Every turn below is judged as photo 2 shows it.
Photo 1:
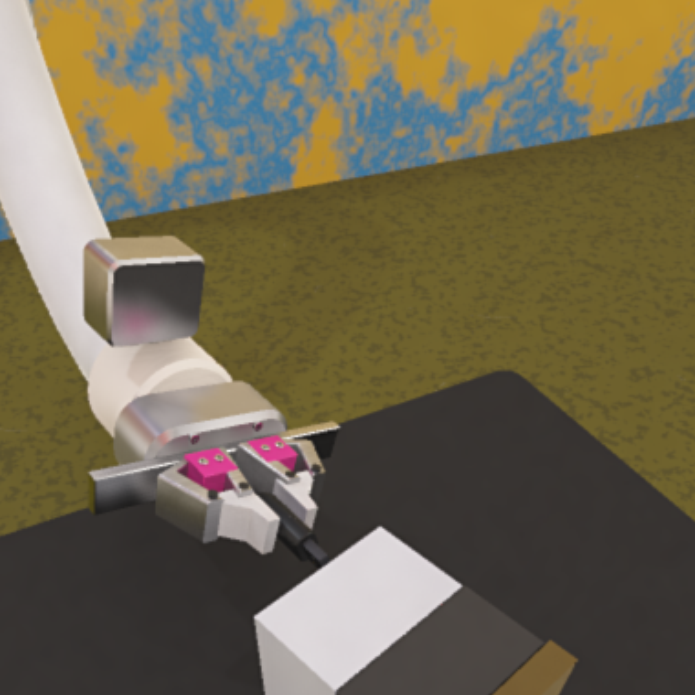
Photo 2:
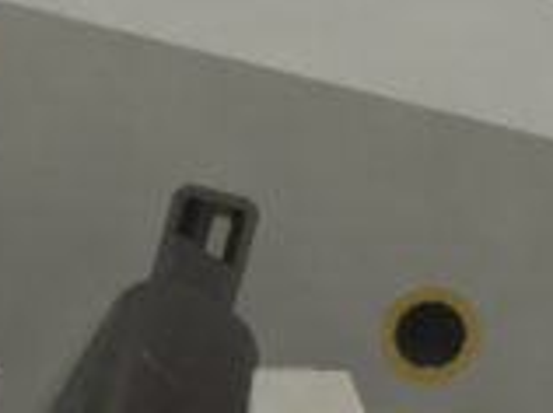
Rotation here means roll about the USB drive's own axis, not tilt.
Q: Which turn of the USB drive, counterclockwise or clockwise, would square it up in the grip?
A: counterclockwise

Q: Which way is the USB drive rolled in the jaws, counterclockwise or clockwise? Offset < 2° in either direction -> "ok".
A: clockwise

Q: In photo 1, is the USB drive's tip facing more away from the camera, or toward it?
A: toward
